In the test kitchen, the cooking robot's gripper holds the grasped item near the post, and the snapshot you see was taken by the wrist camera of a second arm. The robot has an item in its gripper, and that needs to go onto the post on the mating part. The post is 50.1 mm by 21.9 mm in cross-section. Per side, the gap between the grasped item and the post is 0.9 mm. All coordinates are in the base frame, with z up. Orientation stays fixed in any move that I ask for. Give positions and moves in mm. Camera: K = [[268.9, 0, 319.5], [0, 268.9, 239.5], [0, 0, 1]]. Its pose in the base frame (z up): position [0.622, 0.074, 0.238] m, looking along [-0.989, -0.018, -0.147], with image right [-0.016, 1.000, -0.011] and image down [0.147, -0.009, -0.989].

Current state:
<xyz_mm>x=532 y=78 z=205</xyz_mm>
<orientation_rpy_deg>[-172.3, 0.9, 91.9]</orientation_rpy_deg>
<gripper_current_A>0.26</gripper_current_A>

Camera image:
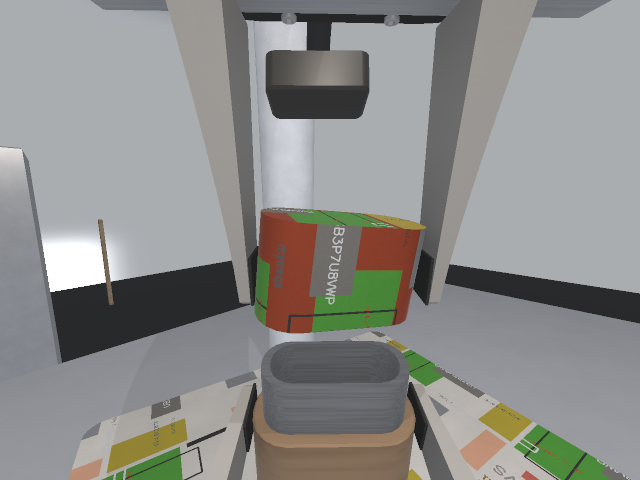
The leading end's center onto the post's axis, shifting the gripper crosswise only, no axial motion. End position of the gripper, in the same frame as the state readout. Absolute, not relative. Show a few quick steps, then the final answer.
Now at x=532 y=78 z=205
Move by x=8 y=0 z=-1
x: 532 + 8 = 540
y: 78 + 0 = 78
z: 205 - 1 = 204
=> x=540 y=78 z=204
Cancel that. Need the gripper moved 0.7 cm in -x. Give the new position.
x=525 y=78 z=205
